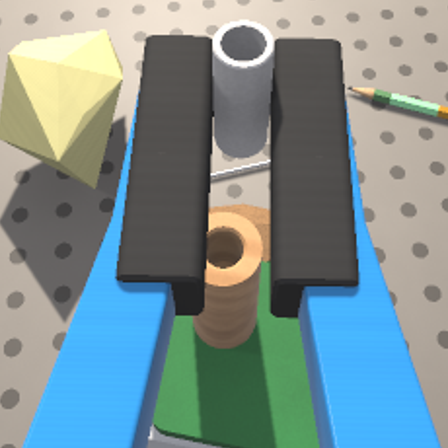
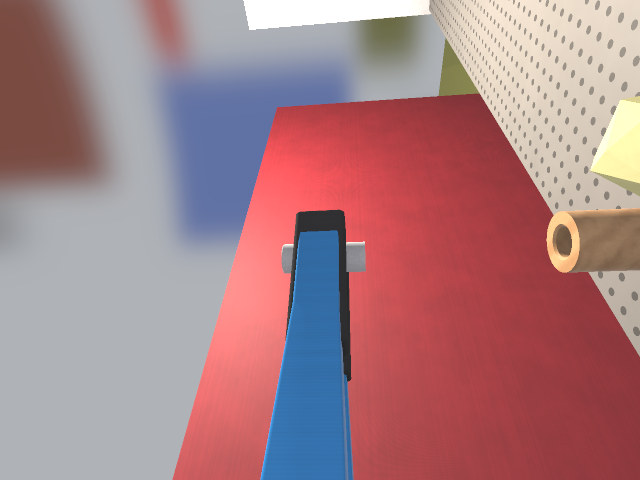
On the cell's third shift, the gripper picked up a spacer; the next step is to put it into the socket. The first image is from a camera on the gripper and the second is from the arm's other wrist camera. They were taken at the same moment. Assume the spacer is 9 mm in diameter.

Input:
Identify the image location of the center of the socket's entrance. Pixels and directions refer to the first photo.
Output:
(223, 247)
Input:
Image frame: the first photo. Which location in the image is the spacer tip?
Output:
(240, 135)
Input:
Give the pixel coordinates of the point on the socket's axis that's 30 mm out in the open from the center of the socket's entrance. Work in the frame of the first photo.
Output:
(222, 188)
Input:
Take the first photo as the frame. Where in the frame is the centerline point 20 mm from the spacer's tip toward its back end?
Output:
(242, 63)
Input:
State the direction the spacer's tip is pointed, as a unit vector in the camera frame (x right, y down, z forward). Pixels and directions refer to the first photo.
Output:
[-0.02, 0.61, 0.79]
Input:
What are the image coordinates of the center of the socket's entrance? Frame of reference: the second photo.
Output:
(561, 241)
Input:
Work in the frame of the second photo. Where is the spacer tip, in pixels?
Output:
(365, 256)
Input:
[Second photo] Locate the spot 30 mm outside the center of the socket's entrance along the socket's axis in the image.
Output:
(460, 245)
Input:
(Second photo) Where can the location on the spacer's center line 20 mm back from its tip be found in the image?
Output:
(299, 258)
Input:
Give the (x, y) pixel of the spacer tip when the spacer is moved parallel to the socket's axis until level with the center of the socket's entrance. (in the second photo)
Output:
(573, 249)
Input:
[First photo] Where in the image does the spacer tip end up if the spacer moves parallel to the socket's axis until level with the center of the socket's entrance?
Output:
(237, 269)
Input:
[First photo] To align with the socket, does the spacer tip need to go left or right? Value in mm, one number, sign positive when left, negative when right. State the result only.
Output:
3.4
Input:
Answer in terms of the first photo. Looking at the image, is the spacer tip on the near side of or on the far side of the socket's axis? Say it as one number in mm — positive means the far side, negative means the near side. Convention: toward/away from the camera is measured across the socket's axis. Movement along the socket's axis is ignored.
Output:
-5.3
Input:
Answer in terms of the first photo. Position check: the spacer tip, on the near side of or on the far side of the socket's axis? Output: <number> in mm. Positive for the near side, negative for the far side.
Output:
5.3
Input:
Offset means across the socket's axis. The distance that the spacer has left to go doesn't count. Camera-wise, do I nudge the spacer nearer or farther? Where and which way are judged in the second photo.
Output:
farther
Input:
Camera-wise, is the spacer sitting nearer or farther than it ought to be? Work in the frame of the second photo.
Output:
nearer
